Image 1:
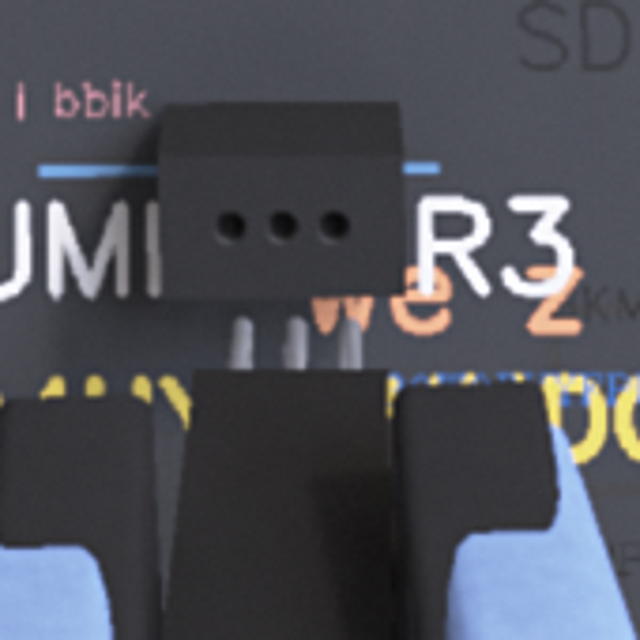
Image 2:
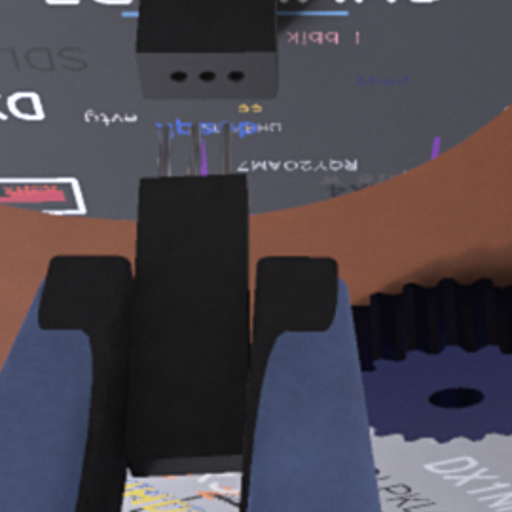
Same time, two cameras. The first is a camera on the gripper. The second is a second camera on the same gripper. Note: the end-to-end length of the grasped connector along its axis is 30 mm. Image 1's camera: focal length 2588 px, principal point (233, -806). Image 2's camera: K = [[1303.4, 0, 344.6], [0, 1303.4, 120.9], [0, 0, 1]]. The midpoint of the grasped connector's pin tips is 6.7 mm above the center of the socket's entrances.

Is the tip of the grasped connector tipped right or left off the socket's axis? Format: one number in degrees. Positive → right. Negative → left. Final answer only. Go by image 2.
-1
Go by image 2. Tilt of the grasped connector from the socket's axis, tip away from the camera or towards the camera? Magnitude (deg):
5° away
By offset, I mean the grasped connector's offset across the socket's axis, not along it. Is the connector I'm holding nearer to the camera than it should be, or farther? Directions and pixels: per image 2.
It's nearer than it should be.
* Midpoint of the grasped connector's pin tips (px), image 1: (296, 327)
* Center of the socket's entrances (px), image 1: (282, 227)
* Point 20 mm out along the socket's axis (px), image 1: (278, 430)
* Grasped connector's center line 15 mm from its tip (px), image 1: (286, 526)
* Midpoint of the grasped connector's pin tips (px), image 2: (196, 127)
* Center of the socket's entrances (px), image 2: (208, 76)
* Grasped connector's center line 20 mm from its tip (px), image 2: (191, 335)
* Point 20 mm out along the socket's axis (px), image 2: (200, 278)
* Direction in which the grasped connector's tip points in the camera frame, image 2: [-0.06, -0.78, 0.62]
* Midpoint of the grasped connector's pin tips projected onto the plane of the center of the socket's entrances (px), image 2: (198, 64)
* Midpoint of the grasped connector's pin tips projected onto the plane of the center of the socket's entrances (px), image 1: (296, 265)
